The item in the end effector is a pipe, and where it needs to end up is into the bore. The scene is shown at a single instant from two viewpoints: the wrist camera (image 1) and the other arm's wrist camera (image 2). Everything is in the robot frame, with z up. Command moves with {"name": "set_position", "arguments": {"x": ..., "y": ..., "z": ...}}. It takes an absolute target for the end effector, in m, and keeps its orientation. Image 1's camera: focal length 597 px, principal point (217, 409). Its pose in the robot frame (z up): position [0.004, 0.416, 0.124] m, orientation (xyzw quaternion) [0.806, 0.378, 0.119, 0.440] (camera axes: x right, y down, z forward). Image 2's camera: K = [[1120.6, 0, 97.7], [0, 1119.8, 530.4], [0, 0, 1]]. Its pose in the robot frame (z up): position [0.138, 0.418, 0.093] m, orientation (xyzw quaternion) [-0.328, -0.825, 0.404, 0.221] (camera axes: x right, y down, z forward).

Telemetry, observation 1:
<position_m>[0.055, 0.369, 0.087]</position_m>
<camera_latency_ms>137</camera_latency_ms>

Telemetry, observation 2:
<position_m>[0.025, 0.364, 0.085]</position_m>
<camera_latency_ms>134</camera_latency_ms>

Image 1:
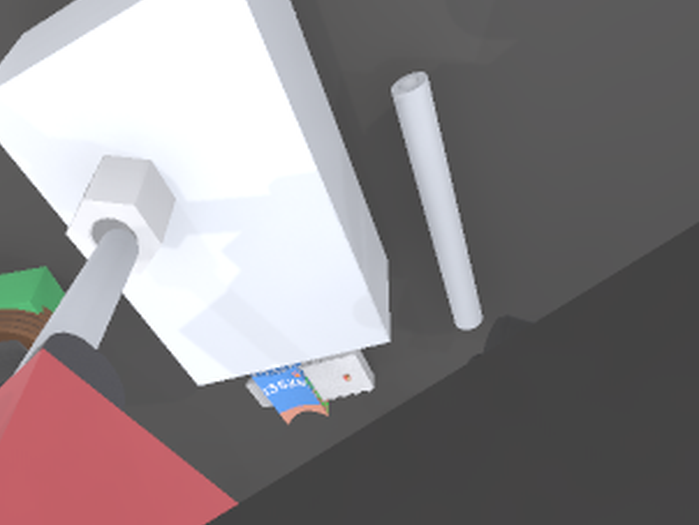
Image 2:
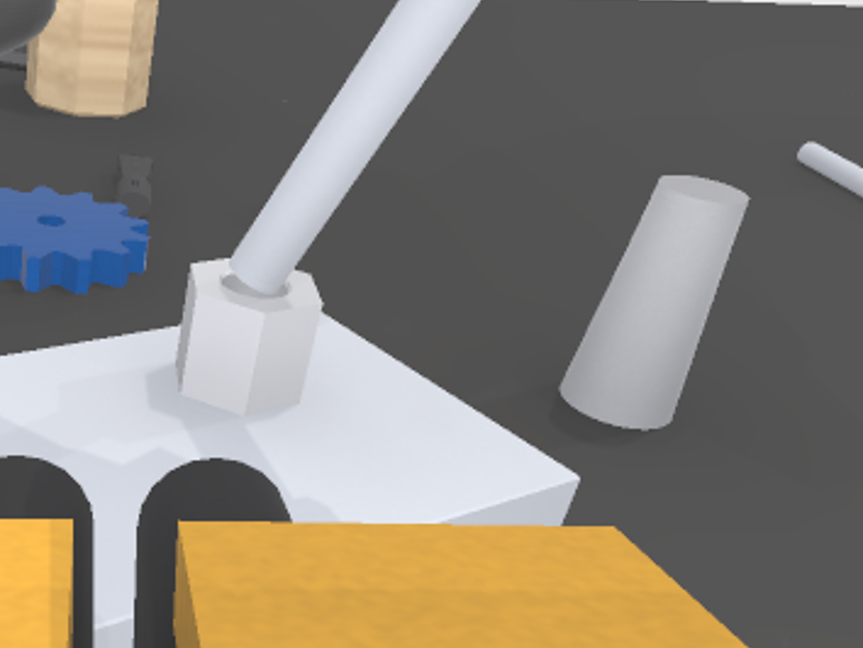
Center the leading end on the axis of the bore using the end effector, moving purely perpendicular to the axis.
{"name": "set_position", "arguments": {"x": 0.024, "y": 0.364, "z": 0.085}}
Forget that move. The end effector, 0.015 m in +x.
{"name": "set_position", "arguments": {"x": 0.040, "y": 0.364, "z": 0.085}}
